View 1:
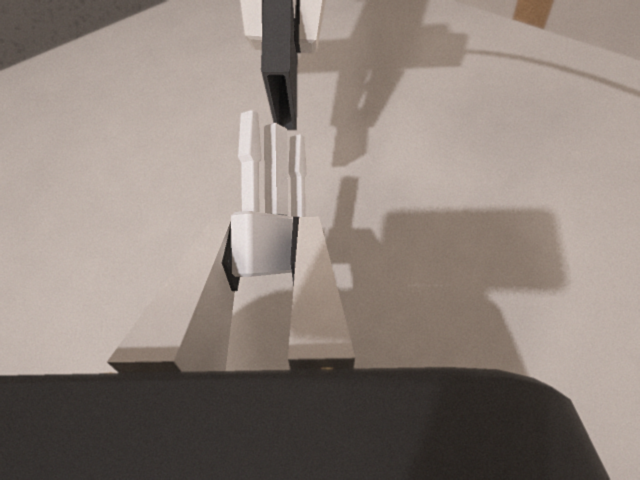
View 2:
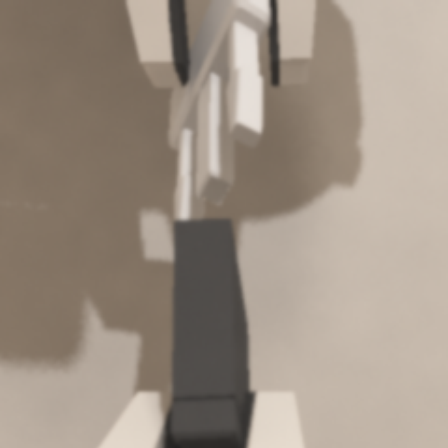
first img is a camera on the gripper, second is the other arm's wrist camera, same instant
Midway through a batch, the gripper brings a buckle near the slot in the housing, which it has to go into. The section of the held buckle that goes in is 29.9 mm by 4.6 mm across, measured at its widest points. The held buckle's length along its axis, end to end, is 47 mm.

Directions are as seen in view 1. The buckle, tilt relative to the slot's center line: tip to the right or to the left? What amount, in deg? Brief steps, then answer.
Tip at (275, 126)
30 mm back along its center line: (276, 219)
If it were straight, that would be at (273, 216)
The difference has a component of 3.6 px to the right
At about 3.26 px/mm, that's 3.6 / 3.26 = 1.1 mm
Its back end leans asin(1.1 / 30) = 2° that way, so its tip points to the left
Answer: left, 2 degrees
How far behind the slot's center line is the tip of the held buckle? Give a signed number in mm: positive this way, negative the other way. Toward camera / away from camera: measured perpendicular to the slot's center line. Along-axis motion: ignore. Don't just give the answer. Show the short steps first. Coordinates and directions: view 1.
View 1: tip at (275, 126), slot at (281, 105)
View 2: tip at (215, 190), slot at (216, 279)
Let g be the gap along the axis, d the offset away from view 1's camera, and s the offset to the right in view 1
s ≈ -1.8 mm
In view 1 it looks 6.4 mm out along the axis: 0.83 g + 0.56 d = 6.4
In view 2 it looks 15.0 mm out along the axis: 0.84 g - 0.53 d - 0.13 s = 15.0
Solving: g = 12.8 mm, d = -7.6 mm
Answer: -7.6
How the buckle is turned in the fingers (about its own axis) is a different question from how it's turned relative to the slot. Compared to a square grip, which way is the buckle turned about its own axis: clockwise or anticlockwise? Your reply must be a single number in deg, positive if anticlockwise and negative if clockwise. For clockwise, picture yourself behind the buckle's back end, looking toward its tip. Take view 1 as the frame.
31
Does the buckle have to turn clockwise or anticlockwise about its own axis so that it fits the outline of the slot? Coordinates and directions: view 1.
clockwise
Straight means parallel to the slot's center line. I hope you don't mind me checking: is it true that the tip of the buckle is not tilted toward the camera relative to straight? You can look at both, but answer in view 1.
No
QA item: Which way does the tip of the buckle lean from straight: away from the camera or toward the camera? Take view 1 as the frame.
The tip leans 11° toward the camera.
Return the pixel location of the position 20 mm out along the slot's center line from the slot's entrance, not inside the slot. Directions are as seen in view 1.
(280, 157)
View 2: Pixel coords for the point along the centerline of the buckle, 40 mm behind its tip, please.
(215, 57)
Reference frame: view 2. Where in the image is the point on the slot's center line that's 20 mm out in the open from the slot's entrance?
(215, 187)
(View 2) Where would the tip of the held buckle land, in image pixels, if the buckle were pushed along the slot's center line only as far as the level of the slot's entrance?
(215, 253)
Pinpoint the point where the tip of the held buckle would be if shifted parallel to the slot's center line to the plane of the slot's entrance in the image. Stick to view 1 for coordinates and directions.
(276, 91)
